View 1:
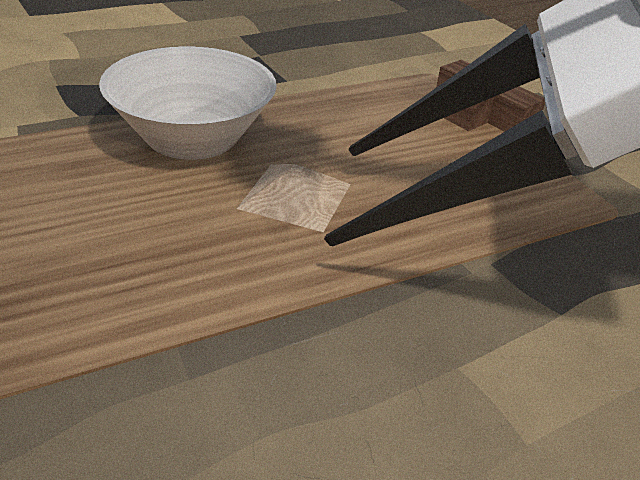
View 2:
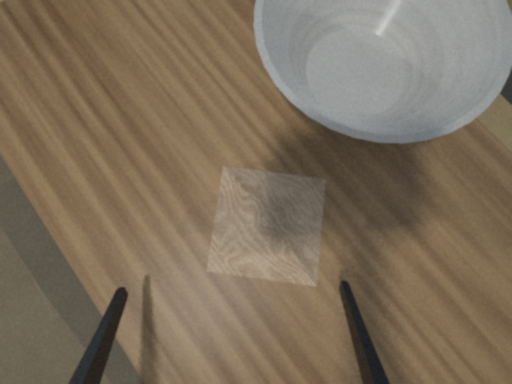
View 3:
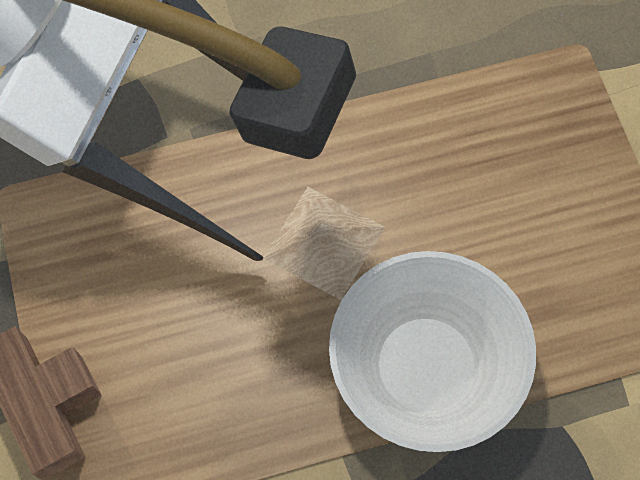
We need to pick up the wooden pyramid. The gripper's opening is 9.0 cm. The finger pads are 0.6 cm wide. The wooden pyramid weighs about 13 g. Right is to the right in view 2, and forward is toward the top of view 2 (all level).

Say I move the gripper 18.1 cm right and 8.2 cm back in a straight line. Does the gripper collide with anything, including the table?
Yes
